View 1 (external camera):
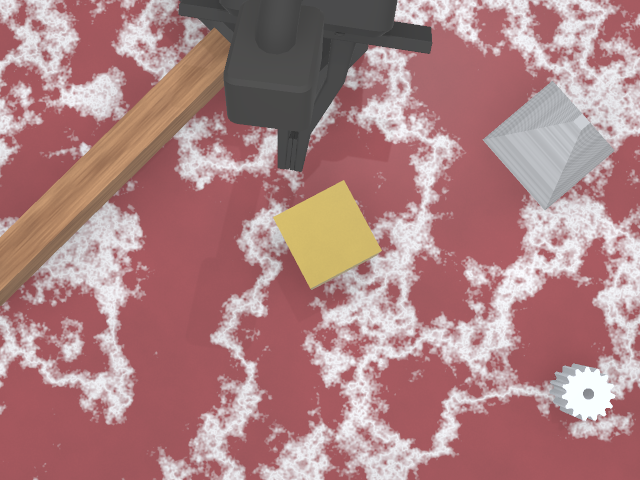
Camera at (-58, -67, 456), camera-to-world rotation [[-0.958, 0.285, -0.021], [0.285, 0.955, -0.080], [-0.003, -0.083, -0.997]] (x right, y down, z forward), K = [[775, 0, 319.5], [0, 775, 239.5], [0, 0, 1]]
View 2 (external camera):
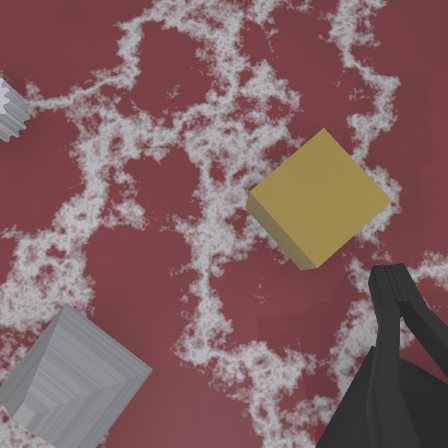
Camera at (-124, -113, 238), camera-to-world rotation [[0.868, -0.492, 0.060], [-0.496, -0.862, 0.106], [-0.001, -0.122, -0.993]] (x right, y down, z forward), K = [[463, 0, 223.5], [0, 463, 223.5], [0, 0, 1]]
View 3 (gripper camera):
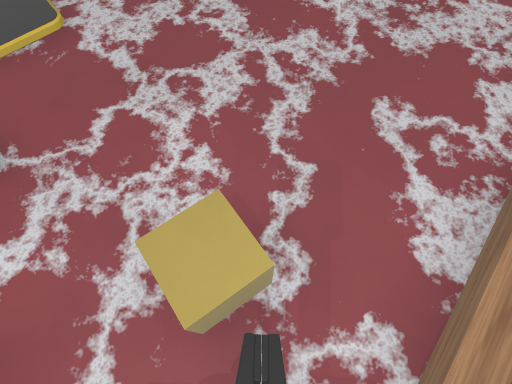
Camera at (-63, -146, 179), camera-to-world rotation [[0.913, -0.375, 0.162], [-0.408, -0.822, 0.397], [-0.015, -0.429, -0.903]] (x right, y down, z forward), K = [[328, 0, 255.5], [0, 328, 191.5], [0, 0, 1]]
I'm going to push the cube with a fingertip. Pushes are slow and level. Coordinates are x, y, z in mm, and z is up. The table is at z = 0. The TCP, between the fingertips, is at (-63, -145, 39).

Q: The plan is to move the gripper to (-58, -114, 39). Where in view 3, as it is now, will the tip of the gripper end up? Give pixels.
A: (241, 266)

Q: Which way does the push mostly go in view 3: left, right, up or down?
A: up

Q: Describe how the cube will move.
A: It slides, and turns counterclockwise by about 15° (seen from above).

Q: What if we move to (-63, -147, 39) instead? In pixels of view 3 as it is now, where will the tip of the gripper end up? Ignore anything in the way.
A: (263, 350)
